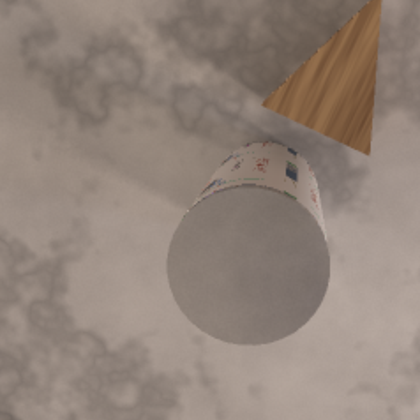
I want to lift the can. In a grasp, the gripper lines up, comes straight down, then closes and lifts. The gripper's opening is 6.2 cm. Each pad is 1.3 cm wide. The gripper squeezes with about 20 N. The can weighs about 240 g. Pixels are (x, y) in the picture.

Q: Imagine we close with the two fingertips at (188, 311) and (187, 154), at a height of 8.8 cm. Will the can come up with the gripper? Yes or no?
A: No
